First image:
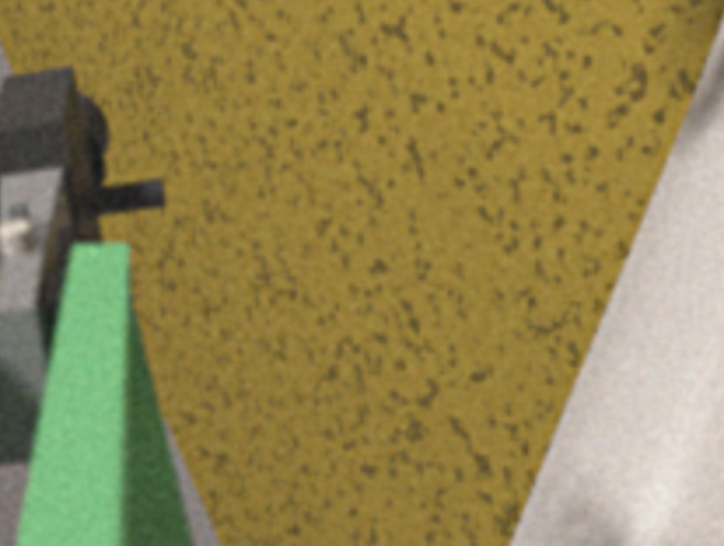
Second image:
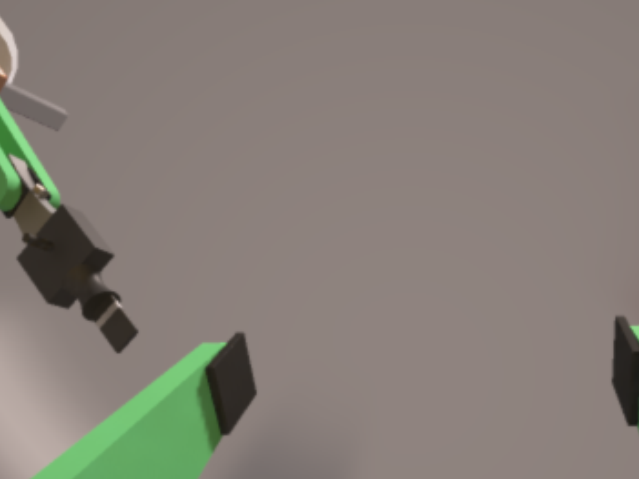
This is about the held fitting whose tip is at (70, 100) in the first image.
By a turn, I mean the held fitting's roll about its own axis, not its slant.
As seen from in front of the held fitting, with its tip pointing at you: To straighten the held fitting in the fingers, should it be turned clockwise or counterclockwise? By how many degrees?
6° counterclockwise
